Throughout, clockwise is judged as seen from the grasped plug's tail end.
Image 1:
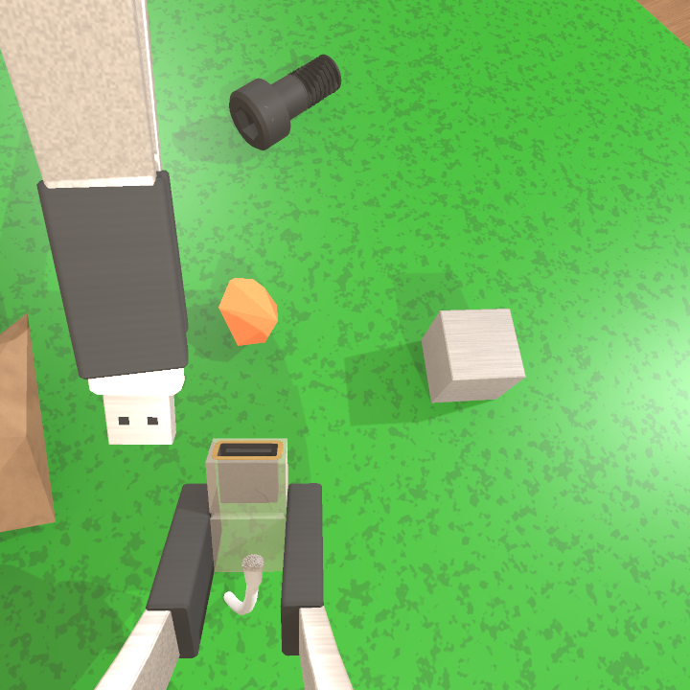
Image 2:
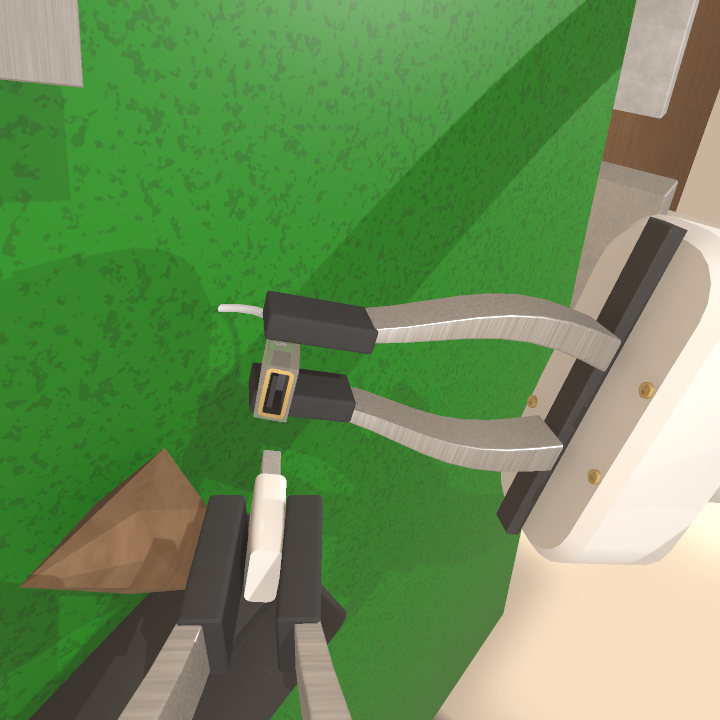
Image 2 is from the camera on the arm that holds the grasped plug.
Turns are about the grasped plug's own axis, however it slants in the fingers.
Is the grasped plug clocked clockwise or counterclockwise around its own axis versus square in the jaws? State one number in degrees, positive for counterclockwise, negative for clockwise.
-9

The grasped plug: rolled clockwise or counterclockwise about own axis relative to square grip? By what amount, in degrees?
9° clockwise
